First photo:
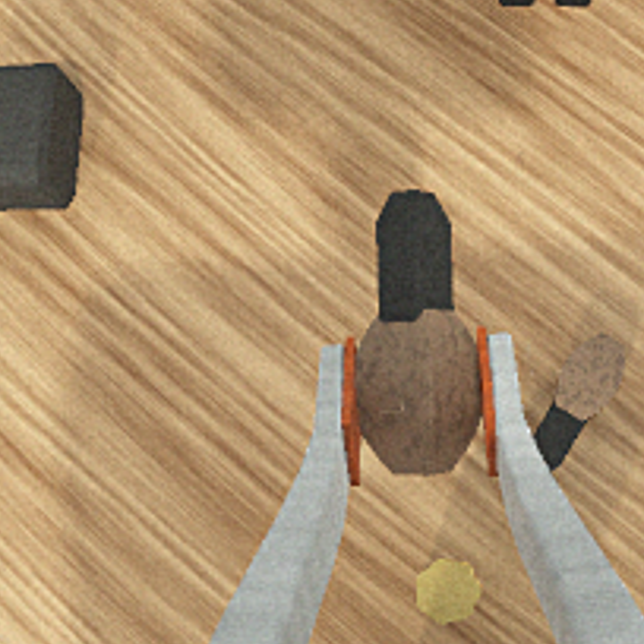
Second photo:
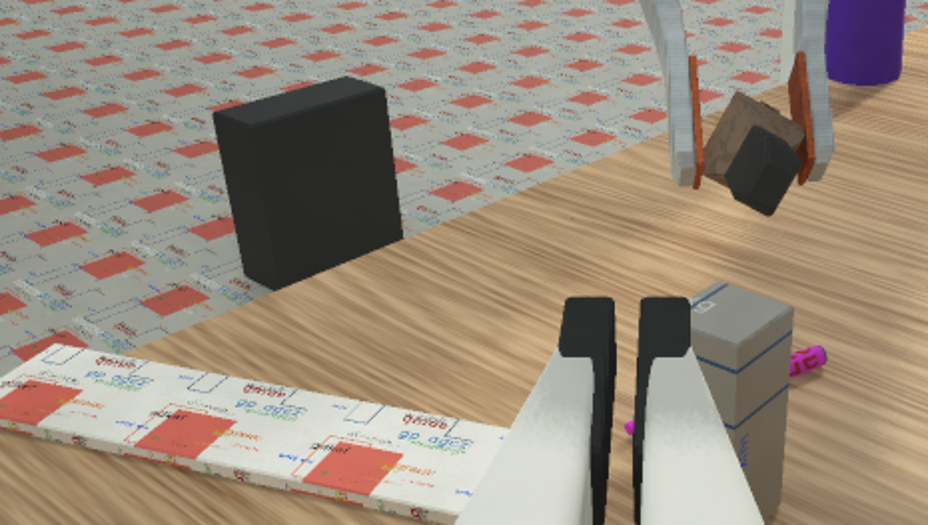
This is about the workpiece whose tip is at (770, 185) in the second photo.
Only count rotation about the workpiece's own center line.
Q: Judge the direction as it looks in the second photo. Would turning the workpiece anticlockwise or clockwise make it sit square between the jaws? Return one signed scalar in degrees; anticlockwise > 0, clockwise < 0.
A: 30

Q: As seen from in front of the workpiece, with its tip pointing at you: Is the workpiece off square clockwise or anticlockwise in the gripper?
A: clockwise

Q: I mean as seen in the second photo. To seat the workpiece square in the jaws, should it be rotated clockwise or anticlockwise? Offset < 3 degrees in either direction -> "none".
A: anticlockwise
